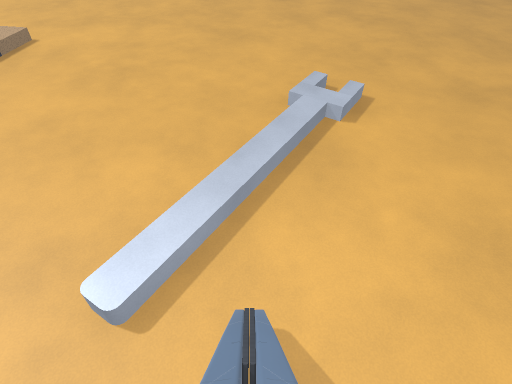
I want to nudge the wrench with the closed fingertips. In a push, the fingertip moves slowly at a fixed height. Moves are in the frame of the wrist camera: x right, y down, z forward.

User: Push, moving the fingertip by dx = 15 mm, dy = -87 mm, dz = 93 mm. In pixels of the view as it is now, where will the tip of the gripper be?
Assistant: [275, 128]

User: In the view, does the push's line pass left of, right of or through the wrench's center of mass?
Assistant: Through it

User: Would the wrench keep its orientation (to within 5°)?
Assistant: Yes

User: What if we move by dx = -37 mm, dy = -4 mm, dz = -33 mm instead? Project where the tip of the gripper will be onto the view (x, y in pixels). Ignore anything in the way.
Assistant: [104, 351]

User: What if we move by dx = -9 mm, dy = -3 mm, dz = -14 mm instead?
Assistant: [221, 325]
